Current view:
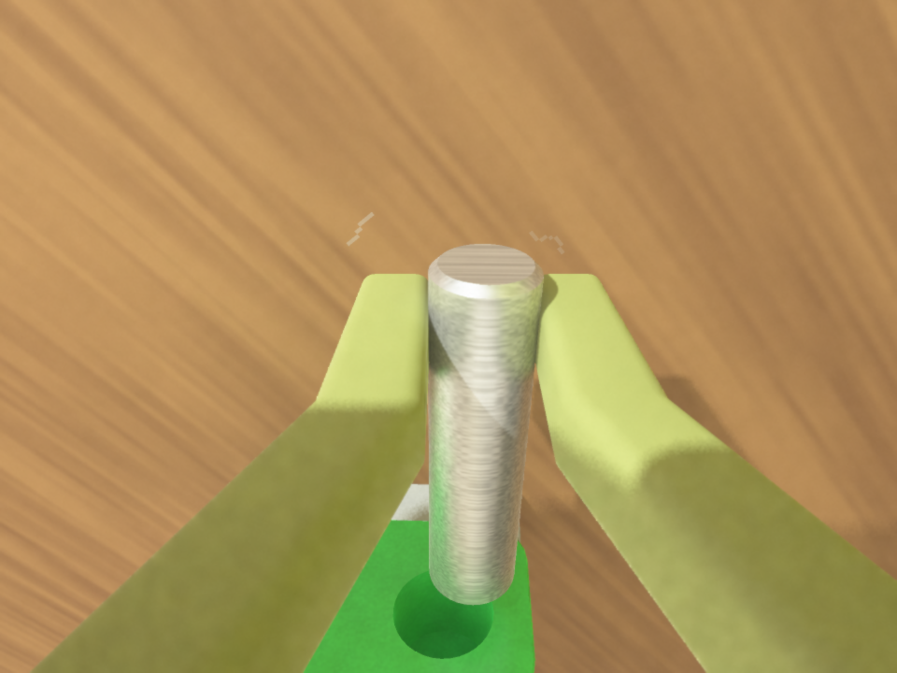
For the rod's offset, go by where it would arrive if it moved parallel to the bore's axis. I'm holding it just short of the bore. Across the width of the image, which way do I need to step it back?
To the left.

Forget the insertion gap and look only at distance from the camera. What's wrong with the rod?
Too far from the camera.

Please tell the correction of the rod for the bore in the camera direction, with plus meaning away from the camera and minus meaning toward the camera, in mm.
-2.0 mm

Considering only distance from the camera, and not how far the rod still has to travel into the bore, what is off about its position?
It is too far from the camera
